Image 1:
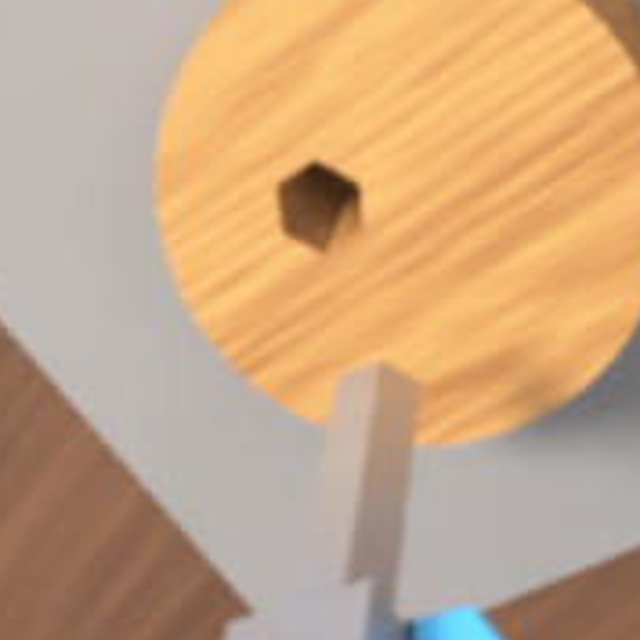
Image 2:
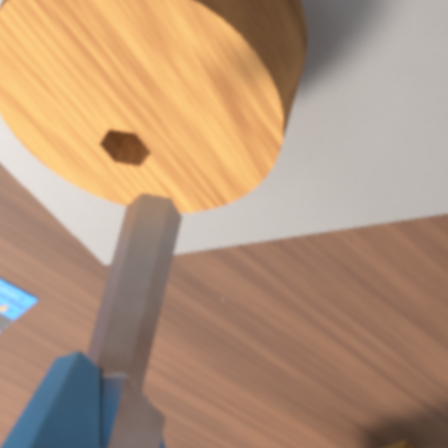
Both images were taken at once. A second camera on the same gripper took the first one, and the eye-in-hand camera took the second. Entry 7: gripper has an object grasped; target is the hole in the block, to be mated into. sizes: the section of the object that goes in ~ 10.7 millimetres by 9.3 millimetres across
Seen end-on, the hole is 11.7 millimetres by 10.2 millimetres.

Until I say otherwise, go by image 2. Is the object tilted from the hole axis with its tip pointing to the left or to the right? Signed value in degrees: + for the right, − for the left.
-3.9
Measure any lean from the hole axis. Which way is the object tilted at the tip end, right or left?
Left
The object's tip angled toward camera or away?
away
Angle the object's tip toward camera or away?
toward
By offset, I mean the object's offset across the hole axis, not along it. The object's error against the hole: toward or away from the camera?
Toward
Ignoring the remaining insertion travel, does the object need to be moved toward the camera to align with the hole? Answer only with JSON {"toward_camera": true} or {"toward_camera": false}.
{"toward_camera": false}
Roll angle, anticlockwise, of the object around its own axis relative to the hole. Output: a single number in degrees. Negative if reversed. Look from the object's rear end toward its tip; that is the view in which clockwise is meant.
-7.7
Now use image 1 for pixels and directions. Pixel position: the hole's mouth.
(320, 208)
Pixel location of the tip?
(378, 399)
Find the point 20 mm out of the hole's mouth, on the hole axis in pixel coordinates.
(286, 287)
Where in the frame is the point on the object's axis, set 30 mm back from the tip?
(349, 583)
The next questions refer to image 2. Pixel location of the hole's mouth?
(125, 148)
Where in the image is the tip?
(154, 211)
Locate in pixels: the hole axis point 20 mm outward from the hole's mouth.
(96, 225)
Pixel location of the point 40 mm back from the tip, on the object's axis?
(106, 401)
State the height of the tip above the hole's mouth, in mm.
20.6 mm
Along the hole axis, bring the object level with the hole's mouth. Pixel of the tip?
(183, 126)
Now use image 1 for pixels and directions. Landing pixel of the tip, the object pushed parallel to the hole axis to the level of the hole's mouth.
(403, 311)
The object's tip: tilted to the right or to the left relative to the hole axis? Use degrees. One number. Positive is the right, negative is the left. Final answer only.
-4.5
